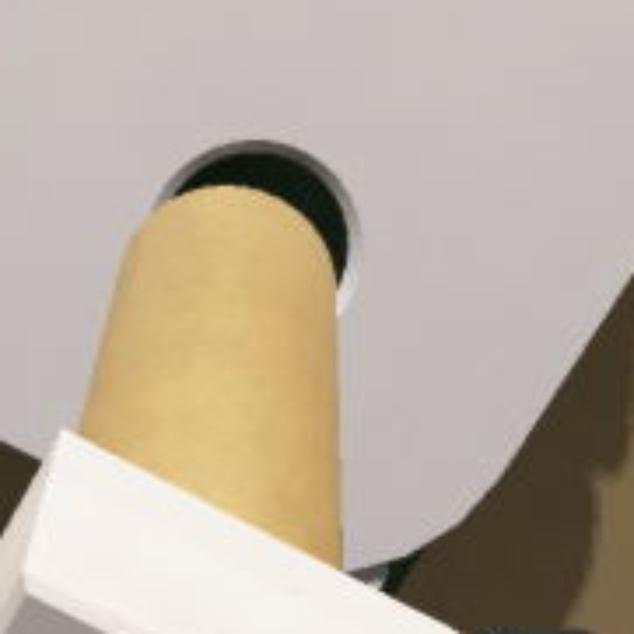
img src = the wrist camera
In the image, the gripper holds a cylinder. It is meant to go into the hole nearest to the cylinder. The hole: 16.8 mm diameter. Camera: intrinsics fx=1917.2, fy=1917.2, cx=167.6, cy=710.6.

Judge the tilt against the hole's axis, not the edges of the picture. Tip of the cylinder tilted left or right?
Right
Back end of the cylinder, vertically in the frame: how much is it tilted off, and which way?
4.9°, down
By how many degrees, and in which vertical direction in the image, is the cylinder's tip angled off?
4.9° up
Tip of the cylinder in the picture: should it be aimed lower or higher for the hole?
lower
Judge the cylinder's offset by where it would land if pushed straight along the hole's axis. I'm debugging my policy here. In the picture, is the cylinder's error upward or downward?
Upward
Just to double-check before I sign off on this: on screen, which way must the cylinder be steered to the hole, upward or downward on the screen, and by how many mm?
Downward, 3.6 mm
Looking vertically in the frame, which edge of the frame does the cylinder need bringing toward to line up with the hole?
The bottom edge
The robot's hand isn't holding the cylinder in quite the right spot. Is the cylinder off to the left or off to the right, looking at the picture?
It's off to the left.
